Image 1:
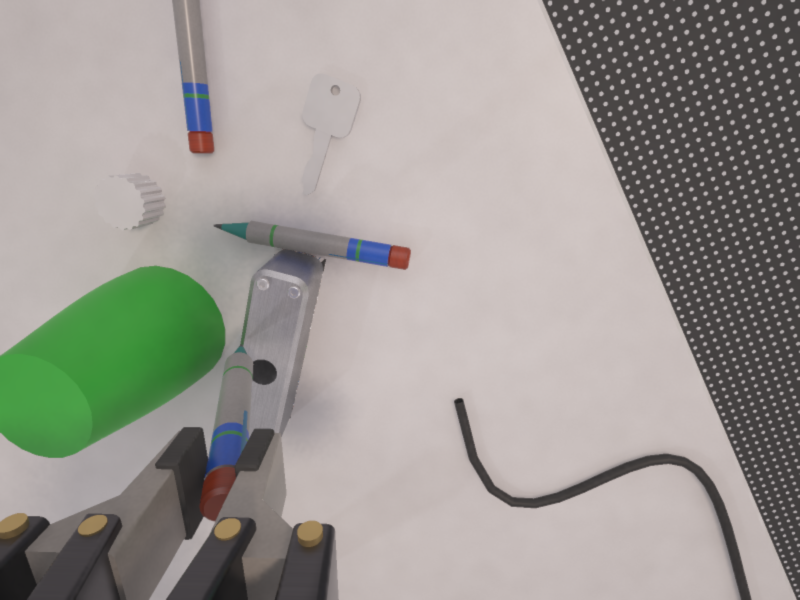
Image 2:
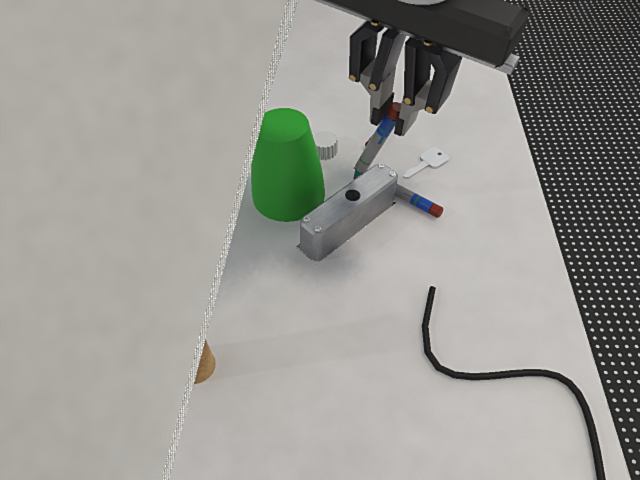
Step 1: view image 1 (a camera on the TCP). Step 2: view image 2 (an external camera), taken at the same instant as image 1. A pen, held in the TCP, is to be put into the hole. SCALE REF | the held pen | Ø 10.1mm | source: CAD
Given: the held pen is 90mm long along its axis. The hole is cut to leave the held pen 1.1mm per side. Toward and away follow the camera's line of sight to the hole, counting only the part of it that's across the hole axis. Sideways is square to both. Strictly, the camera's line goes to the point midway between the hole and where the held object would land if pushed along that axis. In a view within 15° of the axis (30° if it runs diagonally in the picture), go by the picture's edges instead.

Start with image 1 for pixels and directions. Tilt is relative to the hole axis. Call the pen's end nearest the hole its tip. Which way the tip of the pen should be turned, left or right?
It should be turned to the right.
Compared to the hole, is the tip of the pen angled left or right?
Left.
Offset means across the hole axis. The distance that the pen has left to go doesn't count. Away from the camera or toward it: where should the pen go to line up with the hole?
Away from it
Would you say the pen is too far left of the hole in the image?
Yes
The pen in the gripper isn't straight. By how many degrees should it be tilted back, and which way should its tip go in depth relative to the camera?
10.4°, tip toward the camera
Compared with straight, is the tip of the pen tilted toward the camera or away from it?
The tip is tilted 10.4° away from the camera.
